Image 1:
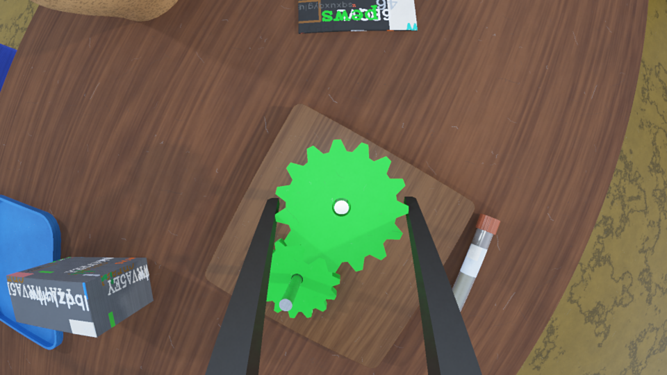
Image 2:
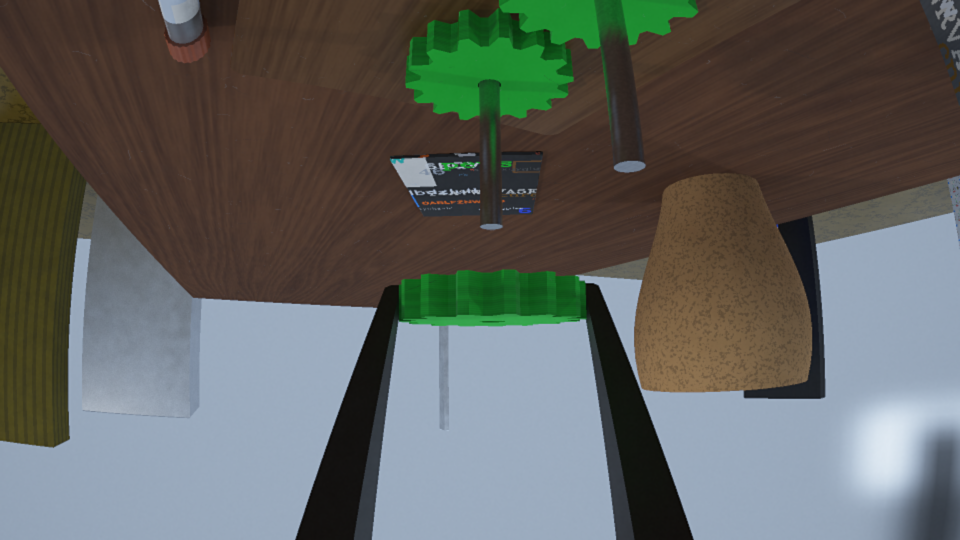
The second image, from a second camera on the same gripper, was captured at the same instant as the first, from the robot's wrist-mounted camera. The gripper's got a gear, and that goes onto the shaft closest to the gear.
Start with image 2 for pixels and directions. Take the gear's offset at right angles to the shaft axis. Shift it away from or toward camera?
Toward
